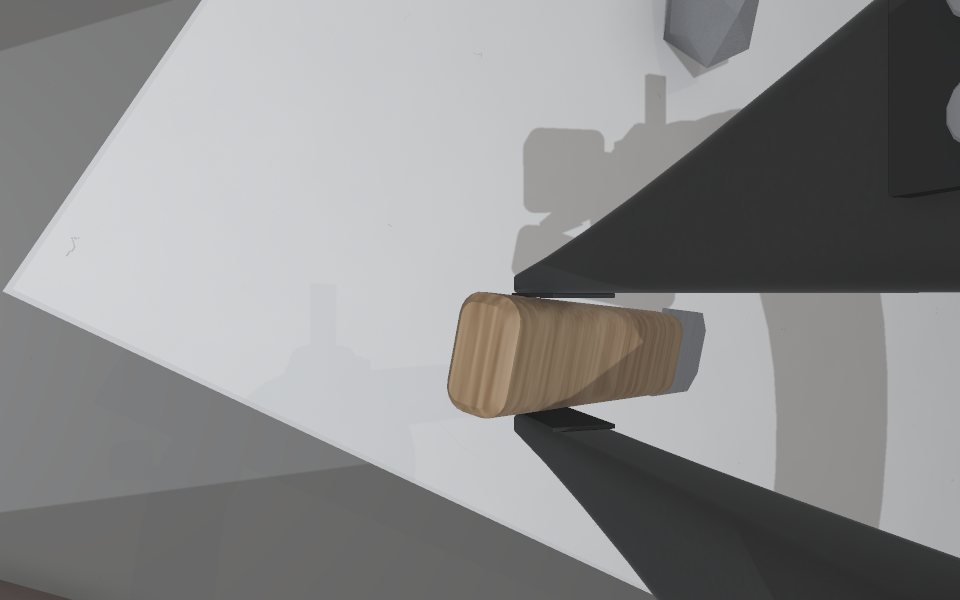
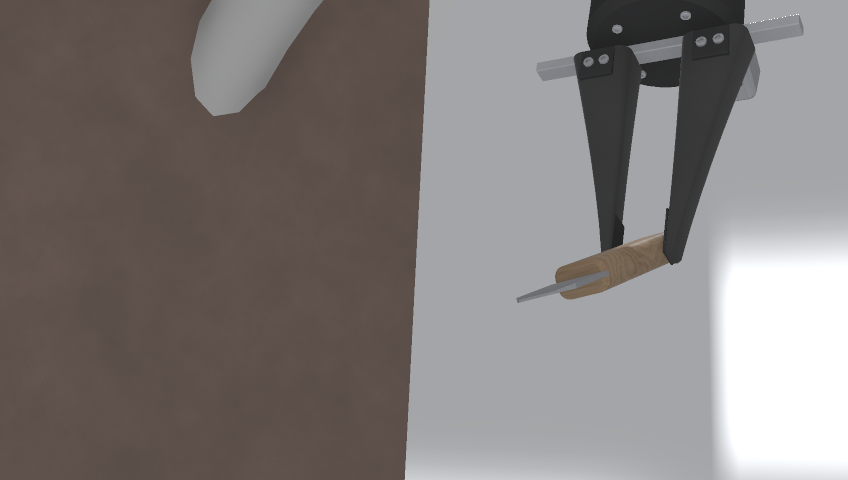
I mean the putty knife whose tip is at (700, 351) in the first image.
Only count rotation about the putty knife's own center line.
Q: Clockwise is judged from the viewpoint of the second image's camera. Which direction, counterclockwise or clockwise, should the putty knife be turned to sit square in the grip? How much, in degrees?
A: clockwise, 10°

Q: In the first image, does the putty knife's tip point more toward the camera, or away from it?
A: away
